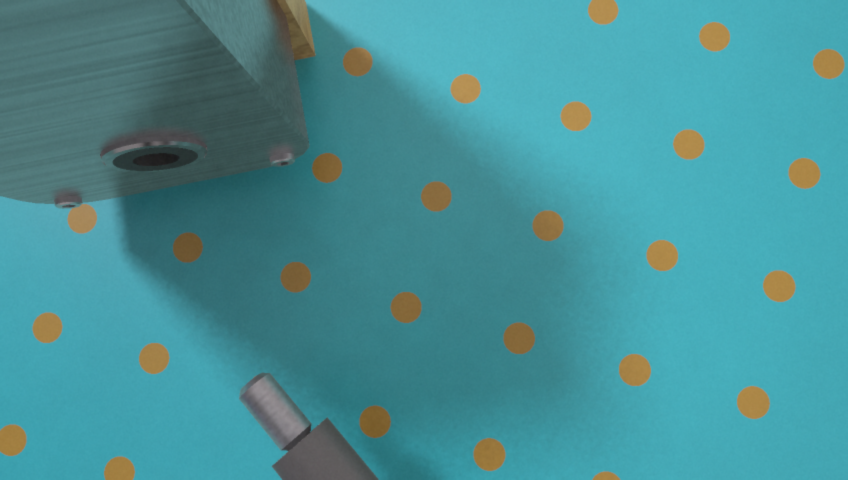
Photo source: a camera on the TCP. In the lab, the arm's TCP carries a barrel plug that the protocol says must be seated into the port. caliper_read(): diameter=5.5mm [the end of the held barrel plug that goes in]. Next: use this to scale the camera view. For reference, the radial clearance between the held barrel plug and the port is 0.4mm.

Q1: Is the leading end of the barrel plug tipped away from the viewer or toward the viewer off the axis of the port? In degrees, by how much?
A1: away, 11.3°
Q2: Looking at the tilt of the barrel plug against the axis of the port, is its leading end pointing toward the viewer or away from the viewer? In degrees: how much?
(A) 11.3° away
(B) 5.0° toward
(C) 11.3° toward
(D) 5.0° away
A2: A
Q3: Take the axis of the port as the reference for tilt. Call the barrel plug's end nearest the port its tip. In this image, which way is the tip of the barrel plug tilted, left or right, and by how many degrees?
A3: Left, 28.1 degrees
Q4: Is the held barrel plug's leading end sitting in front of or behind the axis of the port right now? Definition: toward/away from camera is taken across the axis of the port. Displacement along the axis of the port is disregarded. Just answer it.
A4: behind
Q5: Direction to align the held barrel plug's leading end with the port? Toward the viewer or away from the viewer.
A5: toward
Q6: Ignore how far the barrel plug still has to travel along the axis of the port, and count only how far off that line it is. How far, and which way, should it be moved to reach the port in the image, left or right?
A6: 8.0 mm left
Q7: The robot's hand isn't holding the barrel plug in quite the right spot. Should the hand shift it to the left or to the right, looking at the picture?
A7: It should shift it to the left.
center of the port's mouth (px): (156, 159)
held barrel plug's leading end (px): (251, 381)
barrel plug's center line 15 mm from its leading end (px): (318, 463)
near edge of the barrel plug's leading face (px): (250, 380)
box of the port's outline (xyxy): [132, 152, 179, 165]
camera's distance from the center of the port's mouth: 9.8 cm
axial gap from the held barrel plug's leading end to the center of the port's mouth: 33.2 mm
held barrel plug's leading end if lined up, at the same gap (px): (191, 395)
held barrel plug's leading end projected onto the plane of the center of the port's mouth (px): (215, 158)
